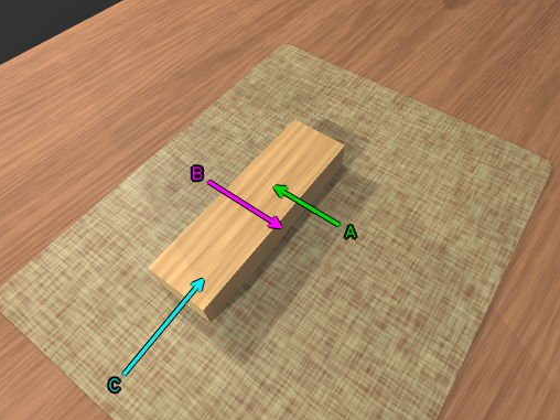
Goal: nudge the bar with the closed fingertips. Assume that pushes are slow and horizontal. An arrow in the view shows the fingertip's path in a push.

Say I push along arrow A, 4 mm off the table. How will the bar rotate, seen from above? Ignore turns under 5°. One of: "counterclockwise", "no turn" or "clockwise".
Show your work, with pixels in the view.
The push goes from (338, 224) to (275, 187).
In the view, it goes mostly left.
The center of mass is at (257, 210). Projected to the push's height, it's at (258, 215).
The push's line passes above the center of mass.
Pushing left, above the center of mass, turns it counterclockwise.
Answer: counterclockwise
